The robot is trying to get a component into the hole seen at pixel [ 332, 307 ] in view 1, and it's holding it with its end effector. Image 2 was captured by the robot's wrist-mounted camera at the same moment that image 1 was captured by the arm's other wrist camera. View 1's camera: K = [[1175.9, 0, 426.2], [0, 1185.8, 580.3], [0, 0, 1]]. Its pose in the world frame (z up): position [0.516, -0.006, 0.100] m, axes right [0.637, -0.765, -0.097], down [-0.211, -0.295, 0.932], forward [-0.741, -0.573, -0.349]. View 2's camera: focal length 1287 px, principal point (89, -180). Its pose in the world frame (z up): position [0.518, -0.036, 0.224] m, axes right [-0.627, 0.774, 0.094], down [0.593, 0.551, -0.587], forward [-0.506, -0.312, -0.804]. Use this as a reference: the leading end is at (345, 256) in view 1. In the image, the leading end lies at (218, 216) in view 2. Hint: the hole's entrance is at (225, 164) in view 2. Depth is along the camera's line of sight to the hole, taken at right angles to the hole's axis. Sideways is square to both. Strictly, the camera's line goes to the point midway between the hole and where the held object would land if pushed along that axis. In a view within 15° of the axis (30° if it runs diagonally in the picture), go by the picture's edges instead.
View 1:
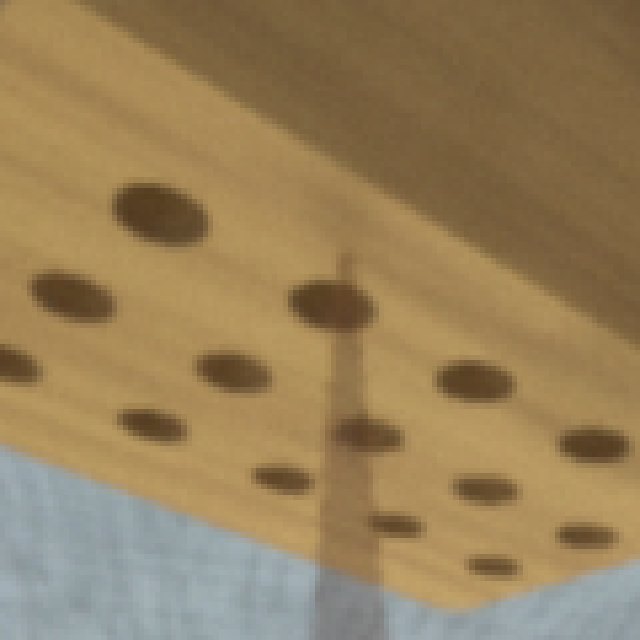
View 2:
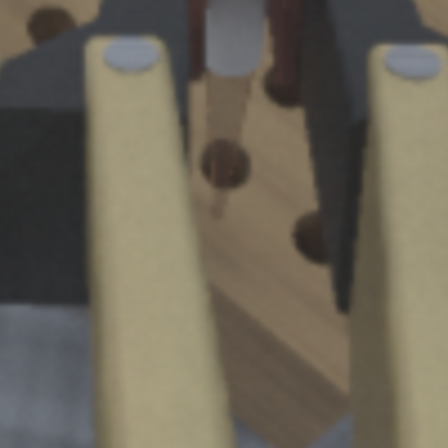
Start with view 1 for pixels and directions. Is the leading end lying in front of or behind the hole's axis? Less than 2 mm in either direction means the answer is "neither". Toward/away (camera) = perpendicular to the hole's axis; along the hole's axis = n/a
In front
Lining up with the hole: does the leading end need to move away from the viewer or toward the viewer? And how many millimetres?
Away, 8.2 mm
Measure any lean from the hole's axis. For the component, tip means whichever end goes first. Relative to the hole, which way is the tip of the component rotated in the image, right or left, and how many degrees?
Left, 8 degrees
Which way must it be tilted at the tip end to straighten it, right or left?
right
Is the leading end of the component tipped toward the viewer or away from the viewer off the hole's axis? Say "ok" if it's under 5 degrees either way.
Toward
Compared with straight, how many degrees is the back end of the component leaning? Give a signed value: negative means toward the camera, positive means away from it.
+12°
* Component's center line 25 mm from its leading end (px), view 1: (348, 562)
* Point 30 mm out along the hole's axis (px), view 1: (285, 634)
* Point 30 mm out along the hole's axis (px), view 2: (266, 78)
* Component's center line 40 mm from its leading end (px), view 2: (231, 40)
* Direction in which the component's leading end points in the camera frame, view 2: [0.02, 0.75, 0.66]
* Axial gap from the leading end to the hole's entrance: 0.3 mm
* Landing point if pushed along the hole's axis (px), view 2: (217, 217)
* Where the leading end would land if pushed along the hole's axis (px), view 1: (346, 252)
